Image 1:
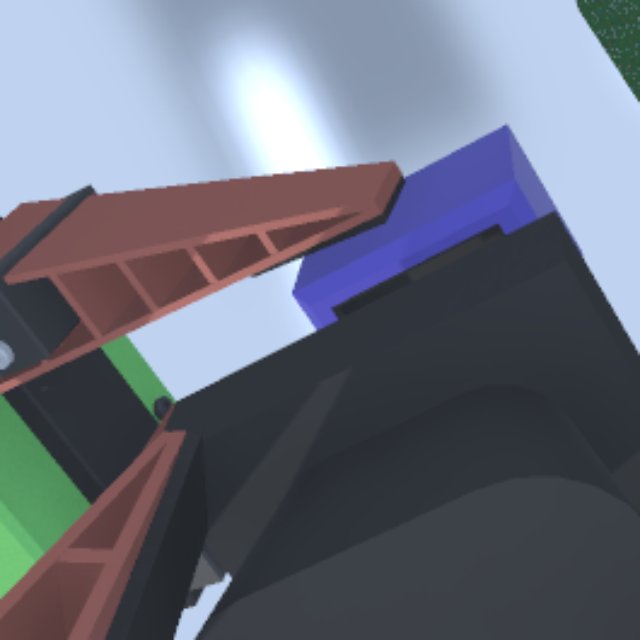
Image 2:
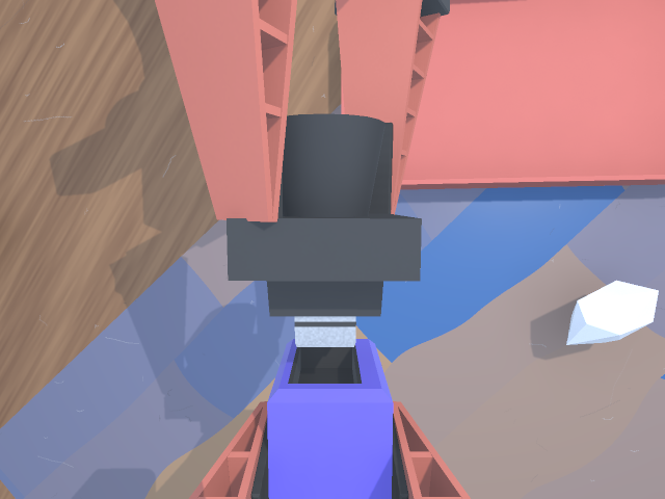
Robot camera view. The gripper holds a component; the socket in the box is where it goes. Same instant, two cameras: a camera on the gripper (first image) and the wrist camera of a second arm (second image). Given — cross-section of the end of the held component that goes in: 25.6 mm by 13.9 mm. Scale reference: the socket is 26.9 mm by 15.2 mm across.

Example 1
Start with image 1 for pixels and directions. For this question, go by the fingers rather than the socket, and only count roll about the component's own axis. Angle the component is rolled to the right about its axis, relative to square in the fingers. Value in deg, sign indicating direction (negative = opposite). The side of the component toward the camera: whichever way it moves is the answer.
-30
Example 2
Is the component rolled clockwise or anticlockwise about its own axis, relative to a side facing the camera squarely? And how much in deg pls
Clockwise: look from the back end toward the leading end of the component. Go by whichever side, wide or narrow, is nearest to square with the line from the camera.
anticlockwise, 32 degrees
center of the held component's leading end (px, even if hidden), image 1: (439, 341)
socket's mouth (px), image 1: (441, 310)
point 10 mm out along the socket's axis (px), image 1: (440, 348)
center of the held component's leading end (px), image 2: (326, 331)
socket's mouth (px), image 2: (325, 360)
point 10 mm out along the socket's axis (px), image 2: (325, 322)
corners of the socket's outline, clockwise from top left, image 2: (300, 343), (352, 343), (357, 382), (291, 382)
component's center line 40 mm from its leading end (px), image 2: (326, 174)
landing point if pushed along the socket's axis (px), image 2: (326, 360)
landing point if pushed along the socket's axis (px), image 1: (440, 311)
